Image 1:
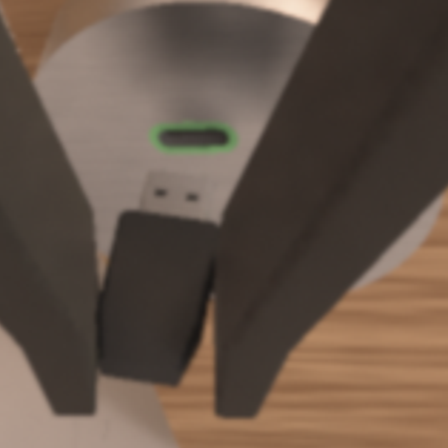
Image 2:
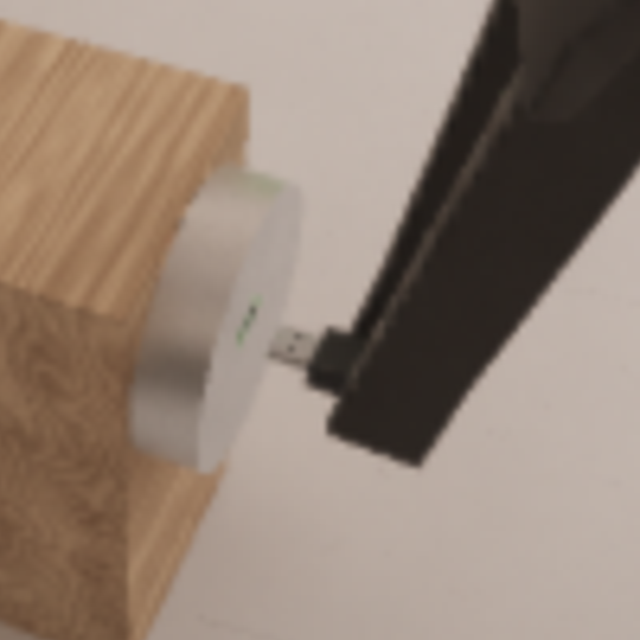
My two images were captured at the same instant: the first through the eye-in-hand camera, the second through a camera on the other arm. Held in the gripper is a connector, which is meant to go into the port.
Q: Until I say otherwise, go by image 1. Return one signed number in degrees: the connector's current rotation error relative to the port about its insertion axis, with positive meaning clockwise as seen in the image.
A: 14
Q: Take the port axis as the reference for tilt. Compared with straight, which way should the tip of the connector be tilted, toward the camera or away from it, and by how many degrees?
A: Away from the camera, 3°
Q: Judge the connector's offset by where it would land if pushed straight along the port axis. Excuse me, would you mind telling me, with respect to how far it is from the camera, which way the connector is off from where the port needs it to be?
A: Too far from the camera
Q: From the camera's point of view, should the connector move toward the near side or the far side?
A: Toward the near side.
